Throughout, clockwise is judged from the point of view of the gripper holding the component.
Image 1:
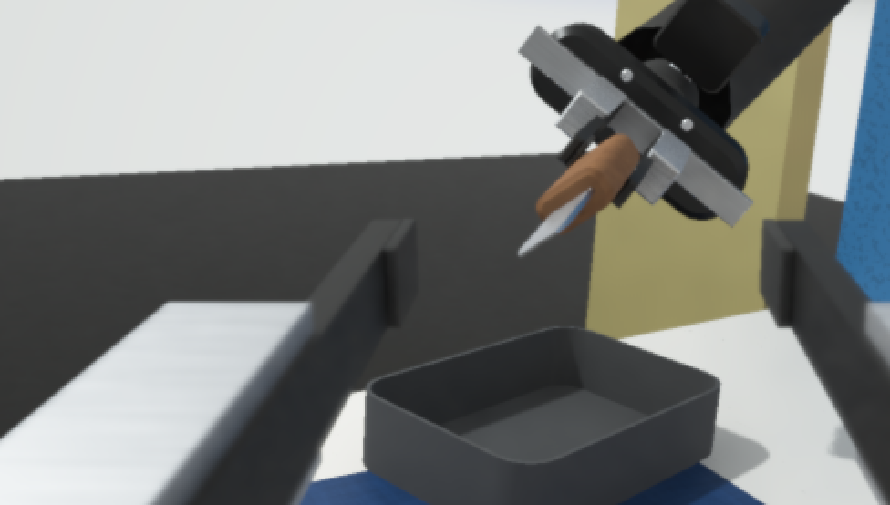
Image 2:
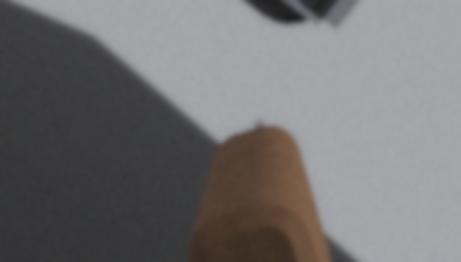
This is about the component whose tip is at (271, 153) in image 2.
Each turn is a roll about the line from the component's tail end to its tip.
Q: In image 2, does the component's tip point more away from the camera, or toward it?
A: away

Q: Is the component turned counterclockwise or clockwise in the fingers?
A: counterclockwise

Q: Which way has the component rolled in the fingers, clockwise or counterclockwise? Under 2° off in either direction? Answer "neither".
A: counterclockwise
